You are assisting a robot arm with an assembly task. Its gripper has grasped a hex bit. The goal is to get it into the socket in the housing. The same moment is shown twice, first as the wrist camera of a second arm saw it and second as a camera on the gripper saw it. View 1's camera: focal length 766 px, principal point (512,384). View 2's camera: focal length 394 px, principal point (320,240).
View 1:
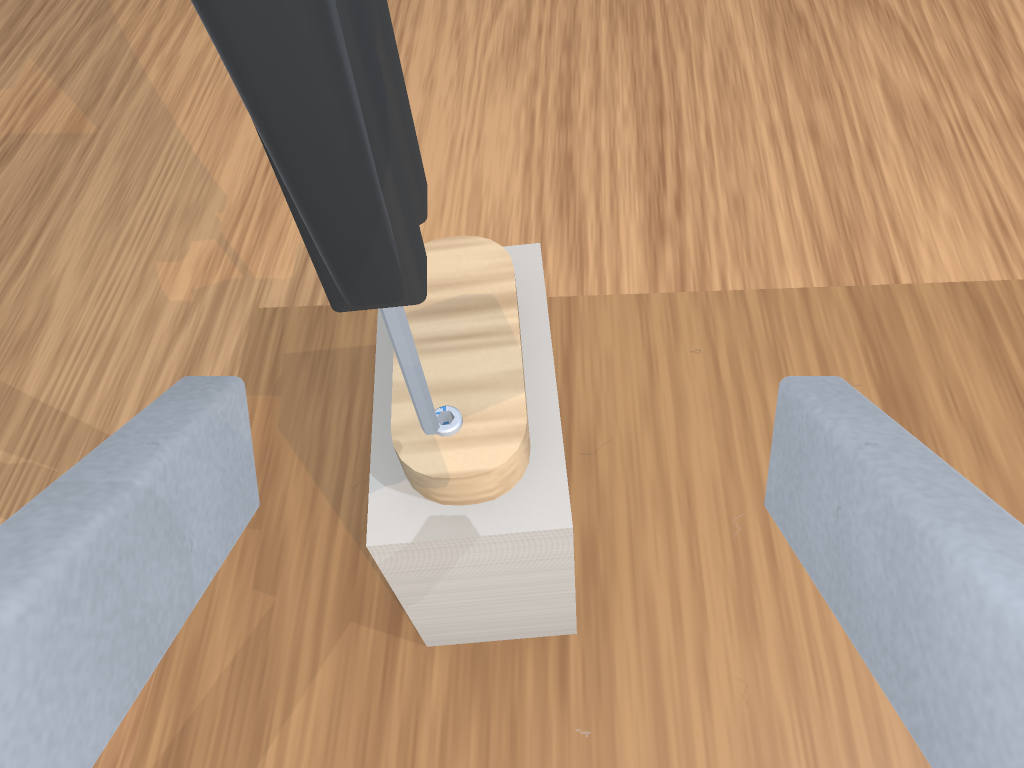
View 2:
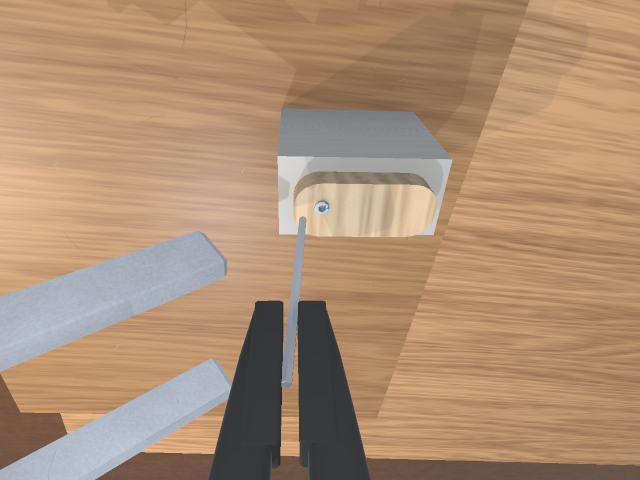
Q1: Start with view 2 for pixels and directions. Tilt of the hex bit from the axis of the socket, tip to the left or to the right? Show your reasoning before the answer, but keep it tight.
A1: Tip at (302,219)
50 mm back along its center line: (293,313)
If it were straight, that would be at (306,311)
The difference has a component of 13.7 px to the left
At about 3.5 px/mm, that's 13.7 / 3.5 = 3.9 mm
Its back end leans asin(3.9 / 50) = 4° that way, so its tip points to the right
Final answer: right

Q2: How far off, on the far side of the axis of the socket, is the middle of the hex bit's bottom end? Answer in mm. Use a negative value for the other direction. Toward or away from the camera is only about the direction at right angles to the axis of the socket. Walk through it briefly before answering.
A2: View 2: tip at (302,219), socket at (322,208)
View 1: tip at (430,427), socket at (445,417)
Let g be the gap along the axis, d the offset away from view 2's camera, and s the offset to the right in view 2
s ≈ -8.0 mm
In view 2 it looks 3.1 mm out along the axis: 0.51 g + 0.86 d + 0.04 s = 3.1
In view 1 it looks -1.0 mm out along the axis: 0.55 g - 0.1 d + 0.83 s = -1.0
Solving: g = 9.9 mm, d = -1.9 mm
Final answer: -1.9

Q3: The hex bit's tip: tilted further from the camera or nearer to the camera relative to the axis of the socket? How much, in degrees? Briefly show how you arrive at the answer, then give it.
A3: Tip at (302,219)
50 mm back along its center line: (293,313)
If it were straight, that would be at (306,311)
The difference has a component of 1.3 px further from the camera
At about 2.51 px/mm, that's 1.3 / 2.51 = 0.5 mm
Its back end leans asin(0.5 / 50) = 1° that way, so its tip points nearer to the camera
Final answer: nearer, 1°

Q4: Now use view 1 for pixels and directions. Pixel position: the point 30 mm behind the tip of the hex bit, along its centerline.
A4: (398,328)

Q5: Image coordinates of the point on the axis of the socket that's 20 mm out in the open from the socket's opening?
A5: (427,353)

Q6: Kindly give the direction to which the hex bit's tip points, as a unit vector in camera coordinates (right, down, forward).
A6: [0.06, 0.50, 0.86]

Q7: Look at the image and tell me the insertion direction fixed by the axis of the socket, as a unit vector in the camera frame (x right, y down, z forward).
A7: [0.08, 0.56, 0.82]

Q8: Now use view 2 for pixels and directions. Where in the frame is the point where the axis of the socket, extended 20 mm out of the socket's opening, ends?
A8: (325,235)

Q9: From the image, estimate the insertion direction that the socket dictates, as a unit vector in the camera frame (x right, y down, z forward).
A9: [-0.06, -0.57, 0.82]

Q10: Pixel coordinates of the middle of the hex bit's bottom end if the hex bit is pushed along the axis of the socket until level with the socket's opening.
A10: (302,206)

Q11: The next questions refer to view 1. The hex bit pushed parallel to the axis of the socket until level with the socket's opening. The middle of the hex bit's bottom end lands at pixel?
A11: (440,456)
